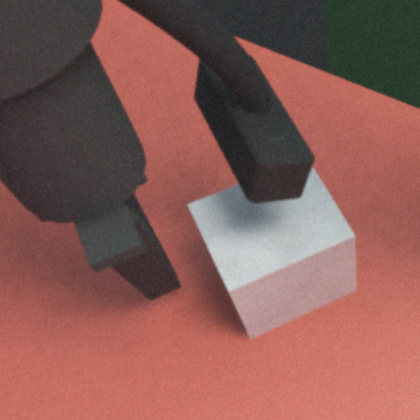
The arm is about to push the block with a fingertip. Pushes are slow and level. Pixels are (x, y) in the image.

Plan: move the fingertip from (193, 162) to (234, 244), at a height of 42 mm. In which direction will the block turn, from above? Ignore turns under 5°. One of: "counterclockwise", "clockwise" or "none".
counterclockwise
